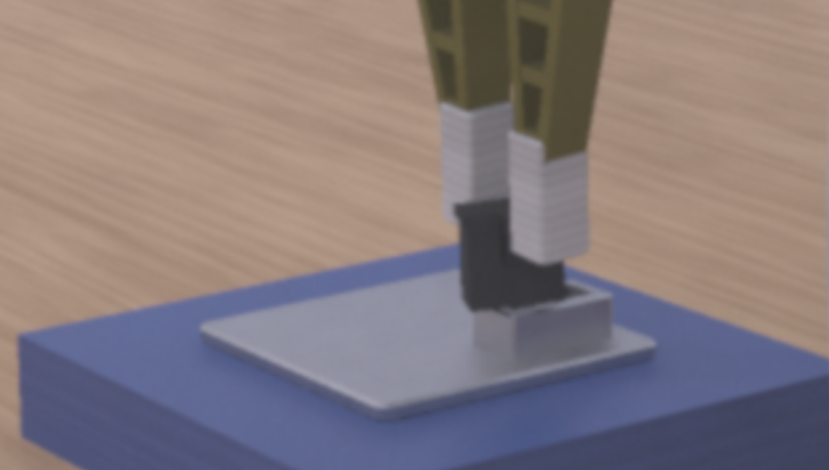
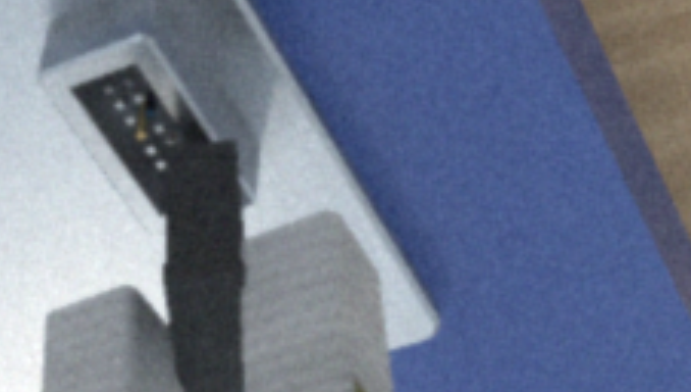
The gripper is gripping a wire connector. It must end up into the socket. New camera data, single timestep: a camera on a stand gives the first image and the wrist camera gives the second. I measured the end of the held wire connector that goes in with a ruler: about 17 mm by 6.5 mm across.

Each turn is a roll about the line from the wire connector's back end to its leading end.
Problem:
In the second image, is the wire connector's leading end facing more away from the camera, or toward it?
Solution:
away

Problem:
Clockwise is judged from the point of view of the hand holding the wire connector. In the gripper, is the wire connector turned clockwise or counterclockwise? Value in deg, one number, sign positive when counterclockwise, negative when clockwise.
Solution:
-23
